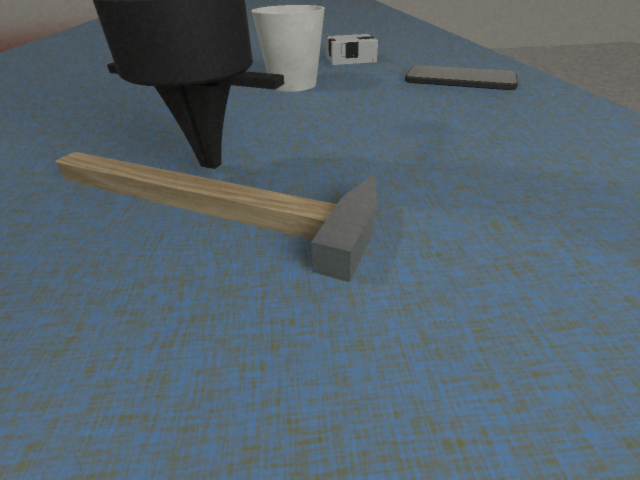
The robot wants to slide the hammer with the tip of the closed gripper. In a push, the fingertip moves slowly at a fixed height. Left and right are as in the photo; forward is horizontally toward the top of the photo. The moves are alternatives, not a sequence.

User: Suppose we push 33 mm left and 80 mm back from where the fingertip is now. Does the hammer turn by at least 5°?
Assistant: Yes.

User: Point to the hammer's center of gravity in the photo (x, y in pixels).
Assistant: (321, 220)

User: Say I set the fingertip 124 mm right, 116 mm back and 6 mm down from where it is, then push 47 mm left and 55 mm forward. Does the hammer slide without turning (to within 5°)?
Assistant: Yes

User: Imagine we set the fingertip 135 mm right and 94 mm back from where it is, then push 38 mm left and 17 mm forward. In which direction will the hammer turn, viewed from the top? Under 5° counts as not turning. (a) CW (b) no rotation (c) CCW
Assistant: b

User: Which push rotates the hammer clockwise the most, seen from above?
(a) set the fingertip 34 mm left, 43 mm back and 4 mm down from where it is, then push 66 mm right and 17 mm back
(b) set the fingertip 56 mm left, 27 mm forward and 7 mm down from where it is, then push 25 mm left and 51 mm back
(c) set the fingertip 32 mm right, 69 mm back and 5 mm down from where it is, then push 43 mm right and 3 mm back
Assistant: (c)

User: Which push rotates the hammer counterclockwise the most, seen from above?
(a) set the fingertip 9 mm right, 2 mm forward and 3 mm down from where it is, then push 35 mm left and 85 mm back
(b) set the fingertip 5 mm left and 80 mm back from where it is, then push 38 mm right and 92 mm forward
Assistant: (a)

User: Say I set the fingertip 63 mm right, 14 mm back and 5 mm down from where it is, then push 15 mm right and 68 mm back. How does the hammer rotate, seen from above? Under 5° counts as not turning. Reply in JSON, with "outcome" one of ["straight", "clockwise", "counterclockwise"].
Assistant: {"outcome": "counterclockwise"}

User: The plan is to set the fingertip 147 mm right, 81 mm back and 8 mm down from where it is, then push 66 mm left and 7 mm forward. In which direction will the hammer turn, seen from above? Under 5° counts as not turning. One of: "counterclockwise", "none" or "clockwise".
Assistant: none

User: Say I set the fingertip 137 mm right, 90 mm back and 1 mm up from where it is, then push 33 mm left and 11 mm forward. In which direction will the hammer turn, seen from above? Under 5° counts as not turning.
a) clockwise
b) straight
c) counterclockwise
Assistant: b

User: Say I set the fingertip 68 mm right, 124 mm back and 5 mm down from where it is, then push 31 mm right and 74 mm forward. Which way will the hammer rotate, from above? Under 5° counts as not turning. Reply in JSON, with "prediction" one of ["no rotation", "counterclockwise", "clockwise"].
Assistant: {"prediction": "counterclockwise"}
